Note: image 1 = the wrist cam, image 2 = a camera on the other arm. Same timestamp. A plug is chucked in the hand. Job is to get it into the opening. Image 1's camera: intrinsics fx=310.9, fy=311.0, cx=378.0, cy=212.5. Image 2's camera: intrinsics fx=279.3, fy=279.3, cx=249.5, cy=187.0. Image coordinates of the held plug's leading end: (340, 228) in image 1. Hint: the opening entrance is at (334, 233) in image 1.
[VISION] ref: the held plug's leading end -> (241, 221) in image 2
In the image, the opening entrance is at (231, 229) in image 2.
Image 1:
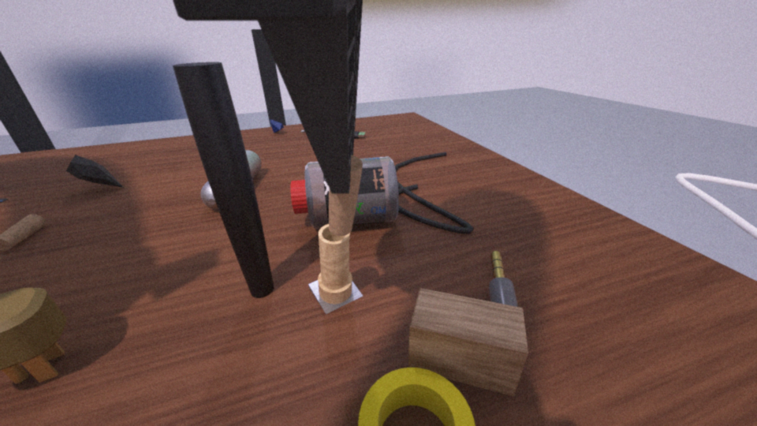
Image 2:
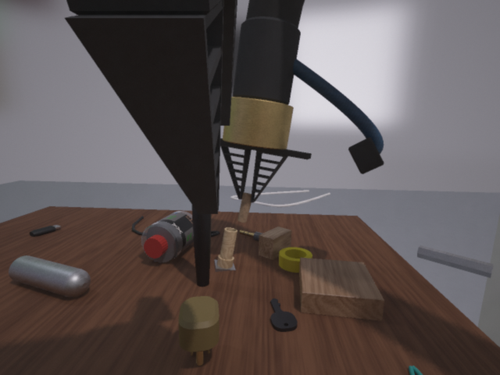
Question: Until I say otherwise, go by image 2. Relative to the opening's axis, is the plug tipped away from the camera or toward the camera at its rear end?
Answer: Away

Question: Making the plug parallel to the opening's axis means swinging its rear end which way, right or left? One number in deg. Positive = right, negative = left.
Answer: -2.6

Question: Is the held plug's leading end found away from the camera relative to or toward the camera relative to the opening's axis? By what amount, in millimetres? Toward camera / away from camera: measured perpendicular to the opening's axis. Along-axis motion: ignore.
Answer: 0 mm
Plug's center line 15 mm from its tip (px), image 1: (342, 201)
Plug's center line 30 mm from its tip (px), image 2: (247, 197)
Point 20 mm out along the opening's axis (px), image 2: (233, 214)
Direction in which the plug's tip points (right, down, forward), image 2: [-0.22, 0.97, 0.09]
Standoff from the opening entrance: 13 mm
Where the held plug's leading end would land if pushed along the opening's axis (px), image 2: (240, 231)
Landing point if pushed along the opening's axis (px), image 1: (340, 248)

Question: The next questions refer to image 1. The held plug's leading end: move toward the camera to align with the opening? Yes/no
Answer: No

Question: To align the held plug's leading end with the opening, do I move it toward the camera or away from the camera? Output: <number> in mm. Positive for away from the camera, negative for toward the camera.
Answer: 11
